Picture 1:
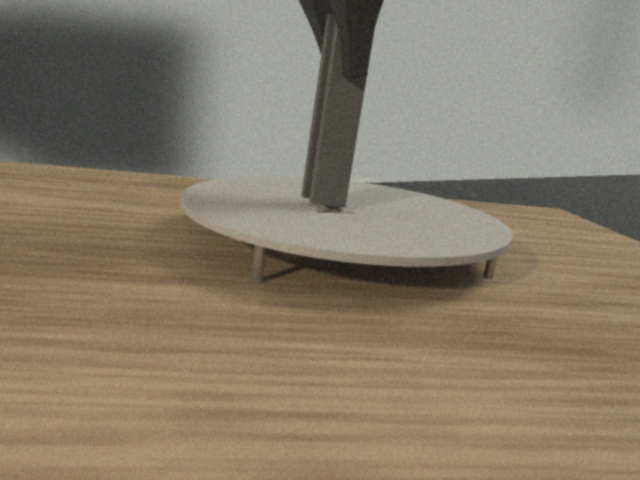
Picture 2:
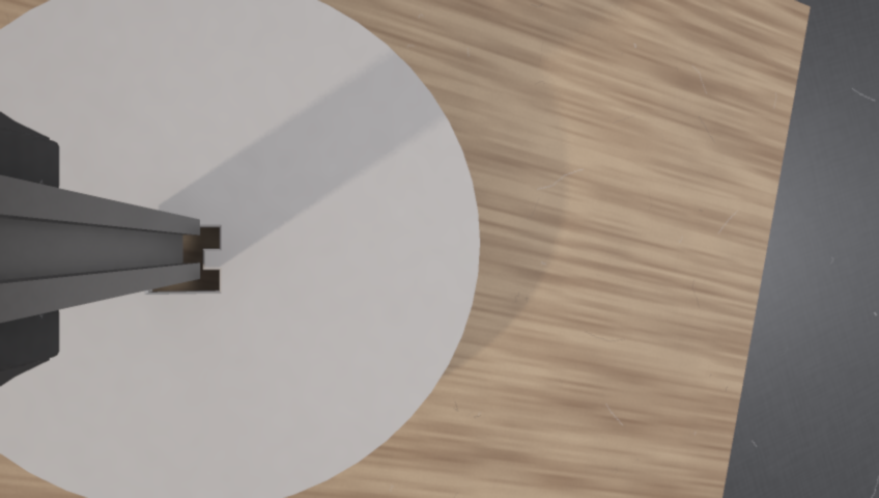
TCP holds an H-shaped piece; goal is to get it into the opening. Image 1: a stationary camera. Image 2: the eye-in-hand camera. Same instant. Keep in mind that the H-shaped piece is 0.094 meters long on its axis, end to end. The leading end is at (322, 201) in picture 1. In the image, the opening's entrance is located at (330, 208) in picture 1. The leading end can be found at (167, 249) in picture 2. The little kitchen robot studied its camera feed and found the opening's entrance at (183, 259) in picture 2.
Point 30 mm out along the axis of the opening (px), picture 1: (337, 152)
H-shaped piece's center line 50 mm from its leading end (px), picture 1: (337, 107)
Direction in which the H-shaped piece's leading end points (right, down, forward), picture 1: [-0.15, 0.96, 0.26]
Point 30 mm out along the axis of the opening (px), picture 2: (138, 262)
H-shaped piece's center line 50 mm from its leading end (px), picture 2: (74, 249)
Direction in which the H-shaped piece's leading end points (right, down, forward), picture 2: [-0.24, 0.00, 0.97]
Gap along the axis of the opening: 3 mm
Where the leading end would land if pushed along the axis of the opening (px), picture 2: (170, 249)
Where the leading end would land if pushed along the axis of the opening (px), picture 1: (322, 206)

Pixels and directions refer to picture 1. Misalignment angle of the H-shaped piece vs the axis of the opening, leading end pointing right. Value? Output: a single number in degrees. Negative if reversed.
-2

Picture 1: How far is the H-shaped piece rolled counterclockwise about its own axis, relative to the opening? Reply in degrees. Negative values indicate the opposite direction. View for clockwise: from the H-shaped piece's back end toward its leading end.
0

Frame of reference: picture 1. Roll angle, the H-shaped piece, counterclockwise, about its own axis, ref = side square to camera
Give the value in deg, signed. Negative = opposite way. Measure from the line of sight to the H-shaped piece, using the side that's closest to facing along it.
21

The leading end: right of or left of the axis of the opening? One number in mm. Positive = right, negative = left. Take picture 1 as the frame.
-5

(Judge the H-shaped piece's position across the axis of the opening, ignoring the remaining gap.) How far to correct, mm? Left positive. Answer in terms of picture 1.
-5 mm

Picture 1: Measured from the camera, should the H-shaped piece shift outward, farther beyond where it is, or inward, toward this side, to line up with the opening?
Inward

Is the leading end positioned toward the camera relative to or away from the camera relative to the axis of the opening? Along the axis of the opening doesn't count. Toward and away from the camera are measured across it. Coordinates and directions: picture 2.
Away

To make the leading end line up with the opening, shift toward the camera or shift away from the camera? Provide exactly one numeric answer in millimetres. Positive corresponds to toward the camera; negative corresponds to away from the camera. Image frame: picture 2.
4
